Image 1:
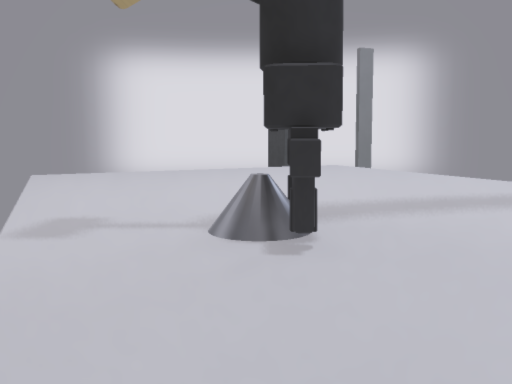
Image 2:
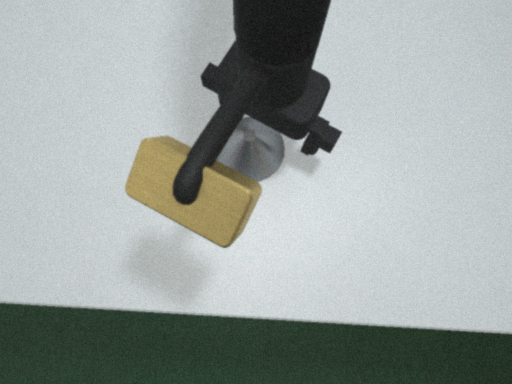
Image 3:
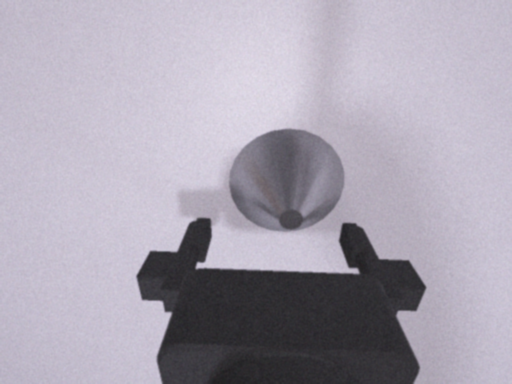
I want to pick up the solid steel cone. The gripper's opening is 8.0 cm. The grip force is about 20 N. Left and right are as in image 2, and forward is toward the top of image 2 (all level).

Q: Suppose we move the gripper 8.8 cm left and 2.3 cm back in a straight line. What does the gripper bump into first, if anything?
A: The solid steel cone
